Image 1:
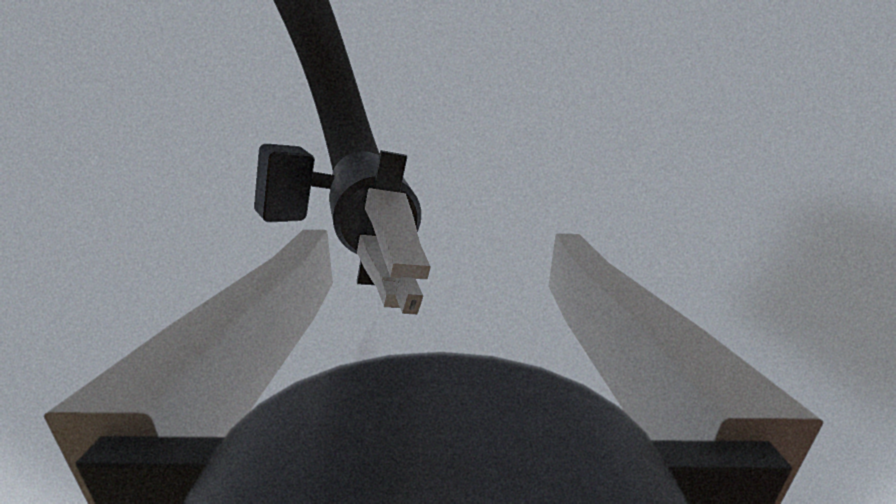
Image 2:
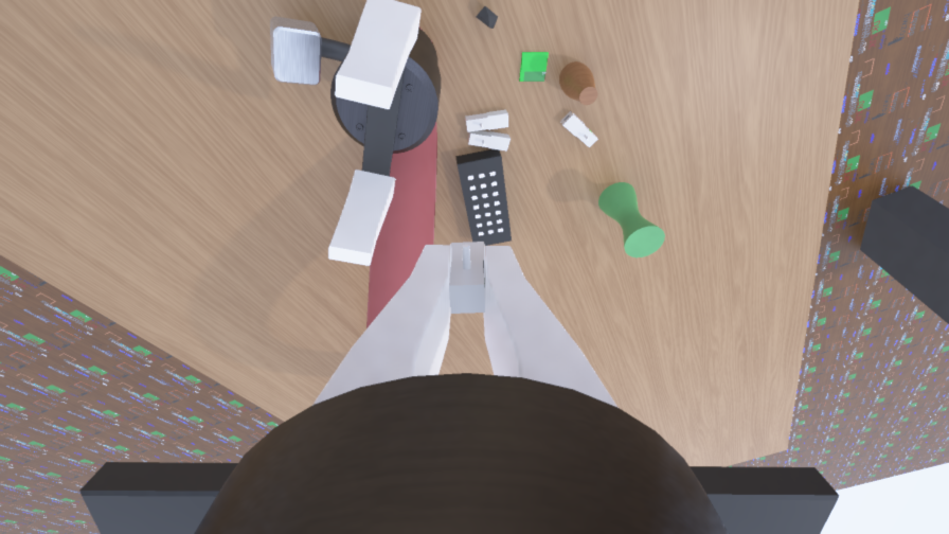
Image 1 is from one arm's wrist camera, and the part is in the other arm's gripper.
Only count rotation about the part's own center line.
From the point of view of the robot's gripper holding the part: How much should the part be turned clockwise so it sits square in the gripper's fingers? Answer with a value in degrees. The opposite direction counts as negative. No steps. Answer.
3
